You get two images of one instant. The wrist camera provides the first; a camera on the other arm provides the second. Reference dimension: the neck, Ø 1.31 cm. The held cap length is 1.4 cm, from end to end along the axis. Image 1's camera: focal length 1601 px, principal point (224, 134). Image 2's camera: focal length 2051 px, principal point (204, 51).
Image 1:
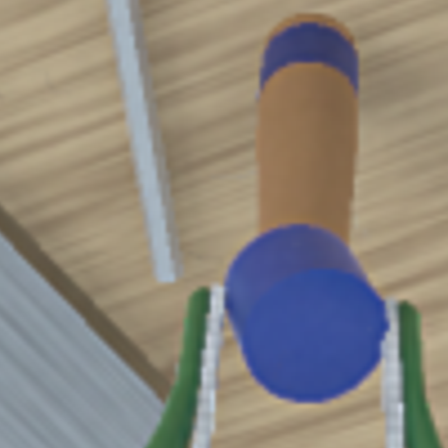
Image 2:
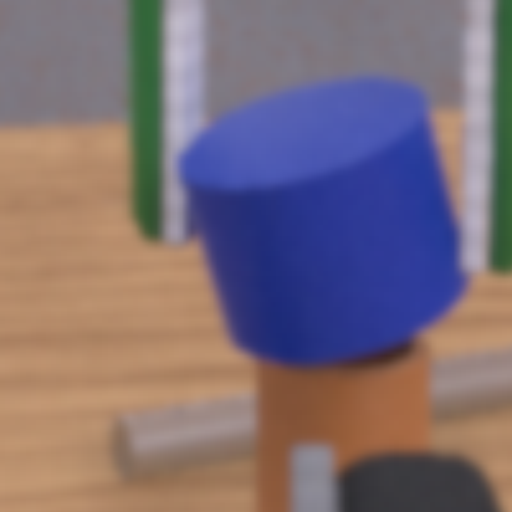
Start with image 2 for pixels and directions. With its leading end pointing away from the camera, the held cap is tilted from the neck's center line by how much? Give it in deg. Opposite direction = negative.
7
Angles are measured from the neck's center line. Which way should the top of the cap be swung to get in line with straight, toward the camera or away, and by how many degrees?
Away from the camera, 7°
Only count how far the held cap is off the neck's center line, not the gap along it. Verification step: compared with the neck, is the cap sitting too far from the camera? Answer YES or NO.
NO
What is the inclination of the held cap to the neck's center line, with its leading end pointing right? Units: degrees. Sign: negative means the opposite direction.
15
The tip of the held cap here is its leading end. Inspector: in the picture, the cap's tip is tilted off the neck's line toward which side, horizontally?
Right
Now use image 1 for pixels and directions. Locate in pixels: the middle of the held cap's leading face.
(292, 288)
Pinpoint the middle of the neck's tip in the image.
(301, 296)
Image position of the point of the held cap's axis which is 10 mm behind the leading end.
(309, 323)
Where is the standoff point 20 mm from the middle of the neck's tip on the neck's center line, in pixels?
(297, 393)
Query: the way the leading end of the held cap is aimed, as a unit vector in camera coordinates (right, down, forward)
[-0.17, -0.34, 0.92]
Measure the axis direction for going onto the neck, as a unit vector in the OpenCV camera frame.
[0.06, -0.50, 0.86]
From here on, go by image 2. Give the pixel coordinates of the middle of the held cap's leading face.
(348, 302)
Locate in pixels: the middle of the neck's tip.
(343, 343)
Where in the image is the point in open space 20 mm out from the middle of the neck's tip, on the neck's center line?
(347, 81)
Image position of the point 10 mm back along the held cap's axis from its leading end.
(313, 177)
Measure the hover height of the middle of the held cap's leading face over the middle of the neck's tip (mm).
5
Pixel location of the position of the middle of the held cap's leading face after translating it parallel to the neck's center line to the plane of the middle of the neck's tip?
(347, 365)
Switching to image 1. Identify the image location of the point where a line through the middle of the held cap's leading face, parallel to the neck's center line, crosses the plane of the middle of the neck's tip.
(293, 267)
